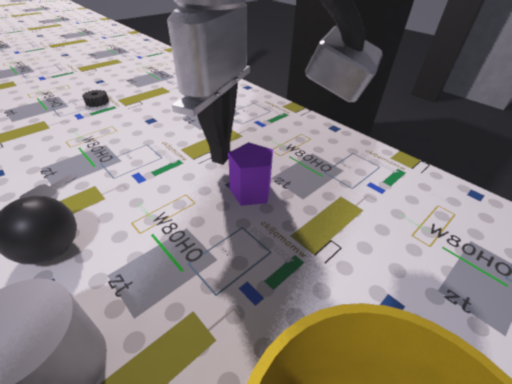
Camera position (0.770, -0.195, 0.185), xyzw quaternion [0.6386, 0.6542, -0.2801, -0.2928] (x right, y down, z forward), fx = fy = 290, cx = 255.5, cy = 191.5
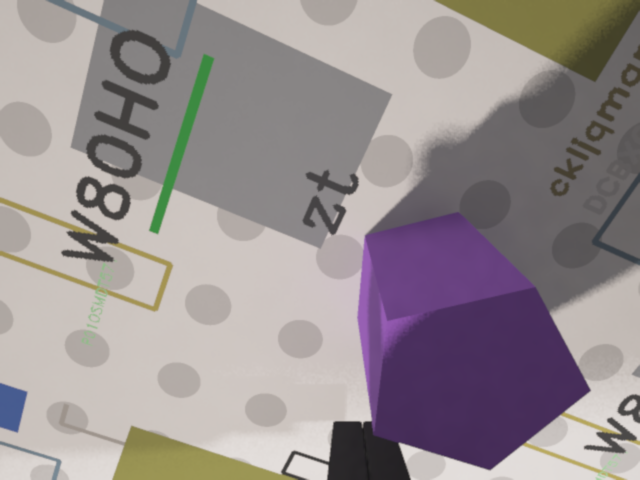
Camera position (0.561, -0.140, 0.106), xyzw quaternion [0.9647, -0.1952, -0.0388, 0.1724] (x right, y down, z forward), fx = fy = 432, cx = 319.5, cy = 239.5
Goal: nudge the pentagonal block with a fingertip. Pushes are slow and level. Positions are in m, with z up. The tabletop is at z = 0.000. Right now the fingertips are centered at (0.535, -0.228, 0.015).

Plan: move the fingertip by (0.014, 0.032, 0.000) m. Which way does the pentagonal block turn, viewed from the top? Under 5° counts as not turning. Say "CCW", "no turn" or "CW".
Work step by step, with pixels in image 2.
The push goes from (361, 440) to (367, 327).
In image 2, it goes mostly up.
The center of mass is at (443, 322). Projected to the push's height, it's at (436, 308).
The push's line passes left of the center of mass.
Pushing up, left of the center of mass, turns it clockwise.
Answer: CW

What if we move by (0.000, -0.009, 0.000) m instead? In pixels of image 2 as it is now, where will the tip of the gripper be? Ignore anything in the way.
(373, 464)

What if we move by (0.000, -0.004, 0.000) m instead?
(366, 450)
